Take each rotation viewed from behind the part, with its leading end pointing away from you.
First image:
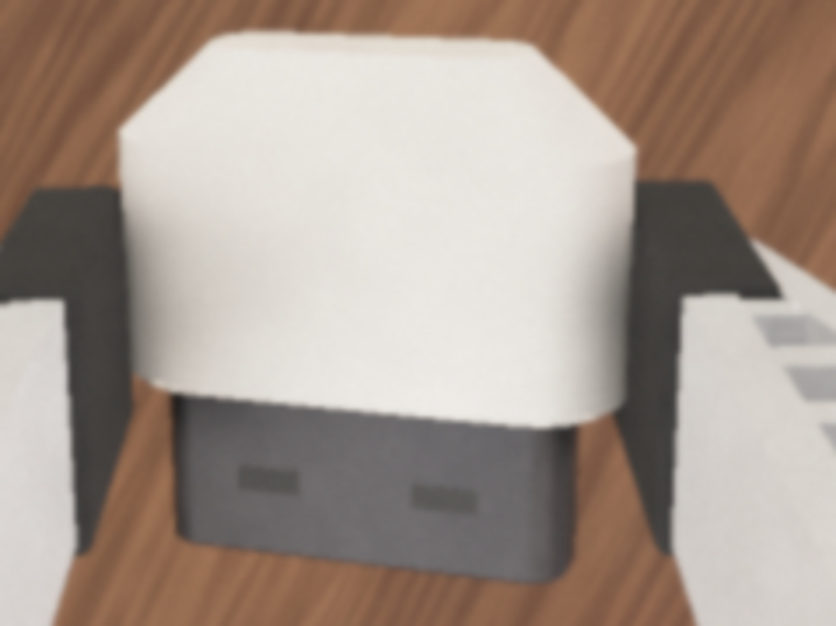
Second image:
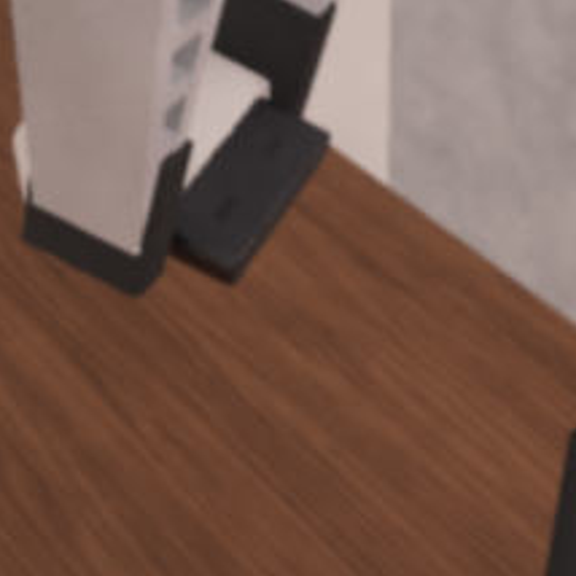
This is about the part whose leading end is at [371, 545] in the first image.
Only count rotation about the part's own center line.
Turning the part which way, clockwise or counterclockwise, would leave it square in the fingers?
counterclockwise
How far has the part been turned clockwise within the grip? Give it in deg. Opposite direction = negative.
+17
